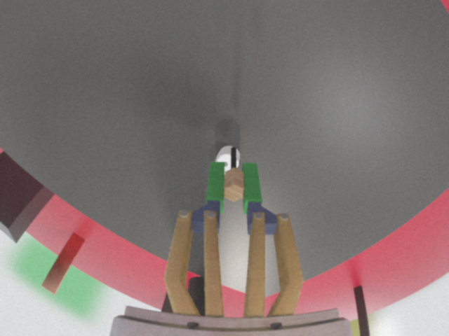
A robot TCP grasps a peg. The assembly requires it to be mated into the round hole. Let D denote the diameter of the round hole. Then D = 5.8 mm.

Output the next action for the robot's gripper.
Swing the peg's back end 5° left and 5° to the far side, pivoting on its leading end. Shift the peg 4.7 mm left and 19.2 mm to the far side. Then guide it straight in.

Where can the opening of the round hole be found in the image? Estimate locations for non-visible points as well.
[225, 164]

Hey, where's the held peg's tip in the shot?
[233, 149]

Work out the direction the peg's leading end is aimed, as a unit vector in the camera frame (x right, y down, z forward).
[0.03, -0.54, 0.84]

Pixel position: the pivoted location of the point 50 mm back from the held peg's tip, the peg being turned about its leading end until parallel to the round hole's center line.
[226, 185]

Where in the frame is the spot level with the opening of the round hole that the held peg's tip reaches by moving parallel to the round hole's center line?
[233, 148]
